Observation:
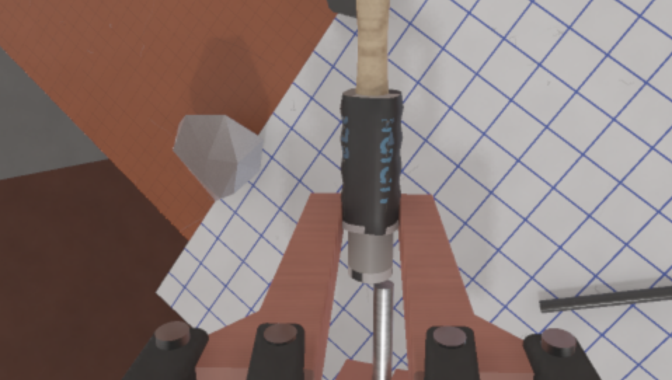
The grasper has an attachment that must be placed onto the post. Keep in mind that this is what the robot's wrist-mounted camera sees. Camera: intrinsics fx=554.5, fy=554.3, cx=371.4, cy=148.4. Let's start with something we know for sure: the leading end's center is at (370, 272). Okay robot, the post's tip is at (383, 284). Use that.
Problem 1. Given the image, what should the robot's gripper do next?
Move the attachment 3.3 mm right. Then slide it straight on.
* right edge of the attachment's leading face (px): (392, 273)
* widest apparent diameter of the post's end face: 21 px
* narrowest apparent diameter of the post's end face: 10 px
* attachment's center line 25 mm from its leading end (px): (371, 177)
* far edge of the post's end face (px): (383, 279)
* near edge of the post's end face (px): (383, 289)
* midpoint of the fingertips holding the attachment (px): (371, 210)
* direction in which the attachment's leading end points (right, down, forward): [-0.01, 0.96, 0.29]
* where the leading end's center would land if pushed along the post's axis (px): (370, 283)
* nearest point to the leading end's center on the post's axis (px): (383, 273)
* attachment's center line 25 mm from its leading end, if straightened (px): (371, 176)
